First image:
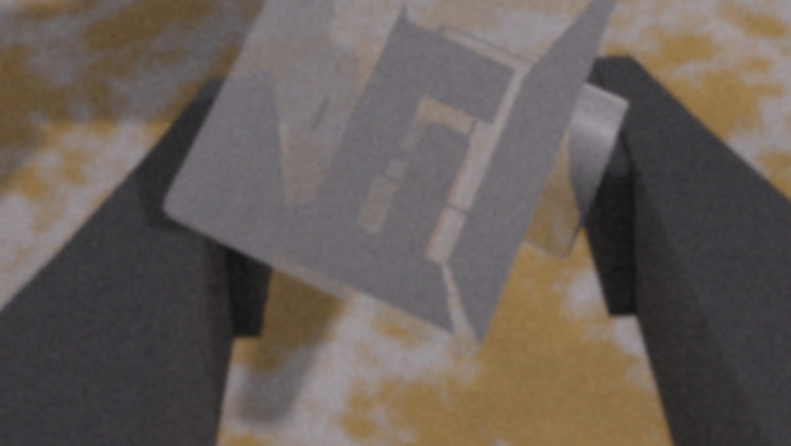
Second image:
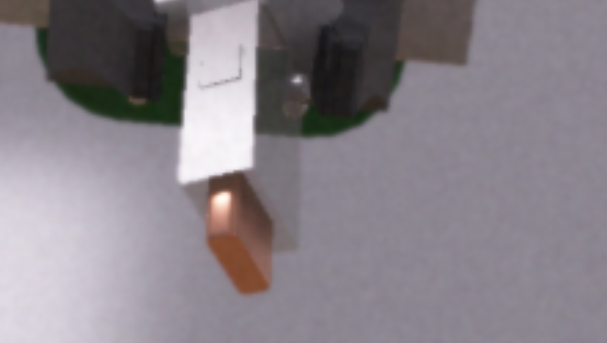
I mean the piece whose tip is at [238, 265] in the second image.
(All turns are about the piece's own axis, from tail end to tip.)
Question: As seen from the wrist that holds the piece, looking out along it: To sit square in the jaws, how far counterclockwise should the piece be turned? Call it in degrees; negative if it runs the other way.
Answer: 27
